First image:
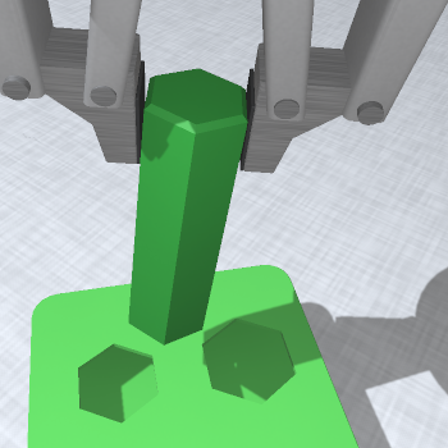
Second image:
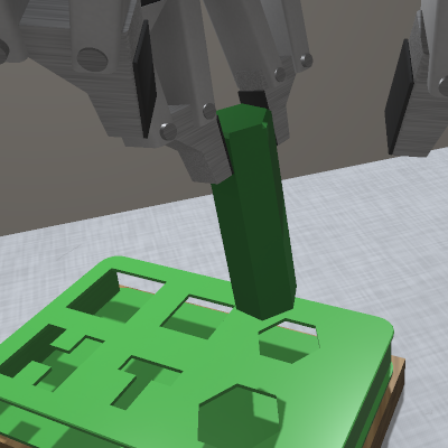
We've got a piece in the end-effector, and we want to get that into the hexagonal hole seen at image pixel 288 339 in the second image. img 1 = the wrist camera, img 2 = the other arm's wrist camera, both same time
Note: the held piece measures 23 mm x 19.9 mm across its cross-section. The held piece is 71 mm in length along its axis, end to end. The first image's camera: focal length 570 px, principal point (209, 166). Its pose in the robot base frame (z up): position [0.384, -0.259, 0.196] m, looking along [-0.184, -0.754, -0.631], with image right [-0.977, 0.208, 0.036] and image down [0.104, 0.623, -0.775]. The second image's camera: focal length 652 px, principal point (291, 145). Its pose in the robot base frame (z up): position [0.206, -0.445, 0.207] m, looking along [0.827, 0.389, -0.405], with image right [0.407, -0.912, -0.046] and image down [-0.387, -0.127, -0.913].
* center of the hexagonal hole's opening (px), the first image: (117, 380)
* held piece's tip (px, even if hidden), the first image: (166, 311)
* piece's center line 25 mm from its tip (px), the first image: (175, 251)
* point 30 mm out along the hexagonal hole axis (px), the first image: (110, 321)
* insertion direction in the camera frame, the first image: [-0.04, 0.78, 0.63]
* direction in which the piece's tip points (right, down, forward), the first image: [-0.13, 0.76, 0.64]
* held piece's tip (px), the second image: (267, 300)
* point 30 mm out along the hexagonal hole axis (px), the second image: (284, 275)
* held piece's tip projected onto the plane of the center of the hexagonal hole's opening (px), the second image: (272, 366)
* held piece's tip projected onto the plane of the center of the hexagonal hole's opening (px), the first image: (167, 370)

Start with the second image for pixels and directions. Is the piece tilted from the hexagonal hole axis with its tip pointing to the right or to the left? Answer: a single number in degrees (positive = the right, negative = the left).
4

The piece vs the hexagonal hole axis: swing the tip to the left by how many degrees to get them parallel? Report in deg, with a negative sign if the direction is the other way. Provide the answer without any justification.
4

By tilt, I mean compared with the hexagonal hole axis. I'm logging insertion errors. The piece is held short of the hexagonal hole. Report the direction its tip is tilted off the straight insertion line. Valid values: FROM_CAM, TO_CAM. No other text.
FROM_CAM

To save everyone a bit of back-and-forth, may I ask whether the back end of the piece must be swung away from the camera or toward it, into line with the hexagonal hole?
Away

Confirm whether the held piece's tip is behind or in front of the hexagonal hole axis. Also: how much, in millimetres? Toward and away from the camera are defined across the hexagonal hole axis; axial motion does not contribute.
14.0 mm in front

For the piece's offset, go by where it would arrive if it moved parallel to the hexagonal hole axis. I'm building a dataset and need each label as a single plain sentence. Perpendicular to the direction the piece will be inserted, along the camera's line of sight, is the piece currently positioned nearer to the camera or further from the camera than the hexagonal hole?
It is positioned nearer to the camera.

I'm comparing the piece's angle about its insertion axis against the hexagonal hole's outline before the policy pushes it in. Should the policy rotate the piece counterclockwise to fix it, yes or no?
Yes.
